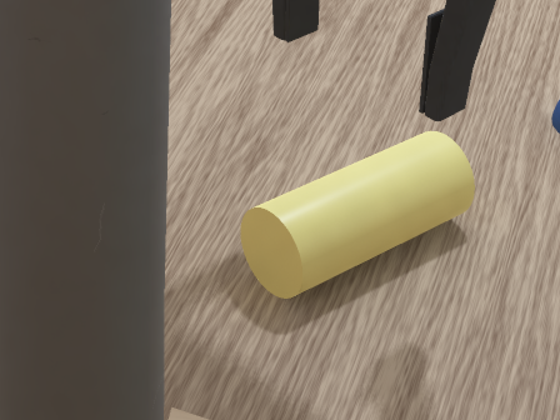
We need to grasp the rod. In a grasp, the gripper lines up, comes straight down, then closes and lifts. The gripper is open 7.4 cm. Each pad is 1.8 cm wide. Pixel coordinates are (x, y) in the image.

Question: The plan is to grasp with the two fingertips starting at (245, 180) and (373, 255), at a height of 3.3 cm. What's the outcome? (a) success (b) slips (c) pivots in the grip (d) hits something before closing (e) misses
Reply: b
